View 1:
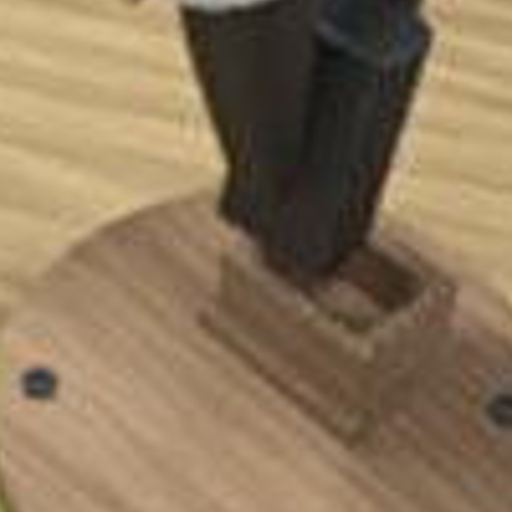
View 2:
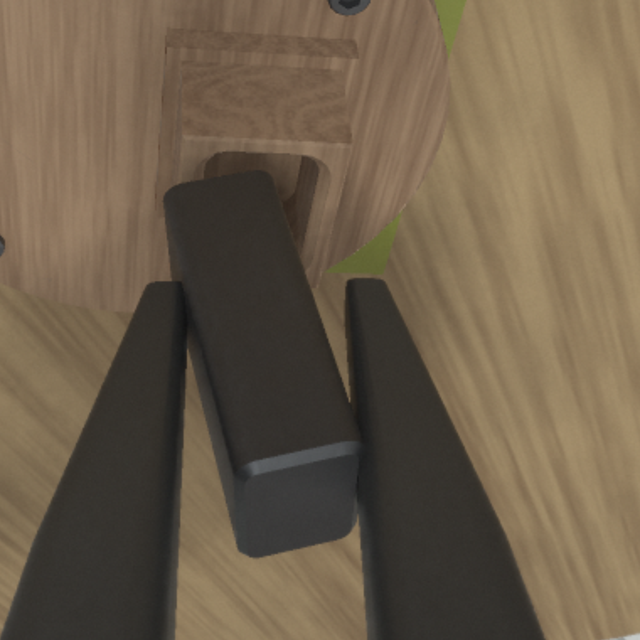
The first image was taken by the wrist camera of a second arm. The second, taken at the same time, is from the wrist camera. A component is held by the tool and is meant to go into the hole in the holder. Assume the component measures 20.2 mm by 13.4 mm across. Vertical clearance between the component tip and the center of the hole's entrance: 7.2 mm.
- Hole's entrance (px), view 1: (340, 264)
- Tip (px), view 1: (290, 230)
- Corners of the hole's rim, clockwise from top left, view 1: (252, 248), (322, 197), (429, 280), (359, 334)
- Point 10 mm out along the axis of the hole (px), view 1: (347, 219)
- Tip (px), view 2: (219, 228)
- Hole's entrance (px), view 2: (255, 219)
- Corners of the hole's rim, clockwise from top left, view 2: (206, 157), (323, 163), (299, 274), (193, 270)
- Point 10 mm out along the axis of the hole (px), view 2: (259, 277)
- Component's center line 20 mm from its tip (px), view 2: (256, 356)
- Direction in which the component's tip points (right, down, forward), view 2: [-0.24, -0.75, 0.62]
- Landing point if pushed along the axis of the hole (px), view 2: (217, 187)
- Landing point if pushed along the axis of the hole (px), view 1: (286, 261)

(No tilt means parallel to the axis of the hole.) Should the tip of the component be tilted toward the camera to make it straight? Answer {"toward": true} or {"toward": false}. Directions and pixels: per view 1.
{"toward": false}

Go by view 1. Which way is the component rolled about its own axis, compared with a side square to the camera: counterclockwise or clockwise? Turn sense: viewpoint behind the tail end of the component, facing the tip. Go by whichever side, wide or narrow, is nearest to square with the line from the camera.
Clockwise

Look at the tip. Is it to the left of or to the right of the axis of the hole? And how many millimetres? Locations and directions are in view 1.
8 mm left

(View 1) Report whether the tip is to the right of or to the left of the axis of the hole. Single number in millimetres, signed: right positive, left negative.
-8

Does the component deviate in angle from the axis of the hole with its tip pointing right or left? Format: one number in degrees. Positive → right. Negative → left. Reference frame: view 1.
-6

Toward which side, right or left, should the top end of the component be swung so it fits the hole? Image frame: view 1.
left

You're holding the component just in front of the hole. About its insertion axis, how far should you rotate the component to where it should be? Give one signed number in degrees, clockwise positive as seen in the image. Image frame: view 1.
+7°

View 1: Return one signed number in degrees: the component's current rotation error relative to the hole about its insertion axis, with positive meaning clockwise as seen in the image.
-7

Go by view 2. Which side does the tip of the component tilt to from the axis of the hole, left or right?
Left

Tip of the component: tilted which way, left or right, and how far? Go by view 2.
10° to the left
